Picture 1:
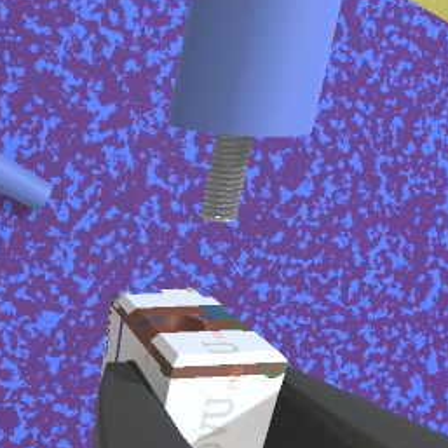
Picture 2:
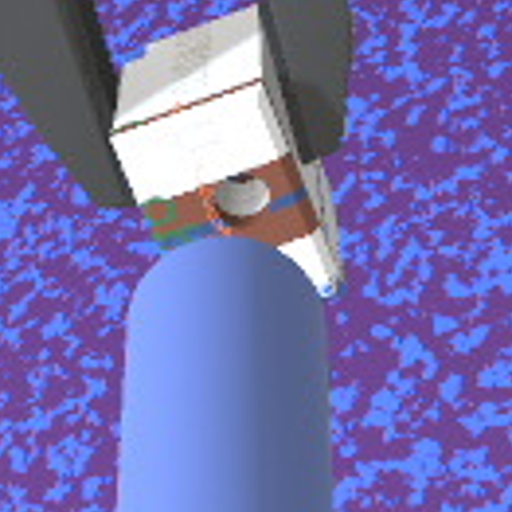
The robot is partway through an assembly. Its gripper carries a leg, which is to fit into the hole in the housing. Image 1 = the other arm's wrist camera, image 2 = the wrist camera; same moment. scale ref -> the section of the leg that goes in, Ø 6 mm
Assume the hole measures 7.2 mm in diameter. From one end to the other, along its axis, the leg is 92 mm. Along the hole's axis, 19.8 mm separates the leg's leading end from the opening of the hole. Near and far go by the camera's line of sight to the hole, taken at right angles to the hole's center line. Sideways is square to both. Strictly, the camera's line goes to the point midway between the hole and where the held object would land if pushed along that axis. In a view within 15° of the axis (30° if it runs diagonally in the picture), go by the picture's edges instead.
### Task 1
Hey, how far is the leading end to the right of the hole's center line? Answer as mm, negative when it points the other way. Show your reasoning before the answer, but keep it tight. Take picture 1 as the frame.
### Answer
Leading end at (217, 217), hole at (184, 322)
Gap along the axis ≈ 19.8 mm
Pushed straight in, it lands at (195, 325)
Its miss has a component of 11.3 px right
Scale that way ≈ 5.84 px/mm
Offset = 11.3 / 5.84 = 1.9 mm
Answer: 1.9
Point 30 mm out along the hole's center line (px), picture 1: (217, 153)
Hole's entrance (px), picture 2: (241, 201)
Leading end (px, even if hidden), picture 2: (226, 267)
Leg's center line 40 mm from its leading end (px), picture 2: (225, 459)
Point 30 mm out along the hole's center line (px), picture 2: (243, 311)
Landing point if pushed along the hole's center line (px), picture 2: (226, 198)
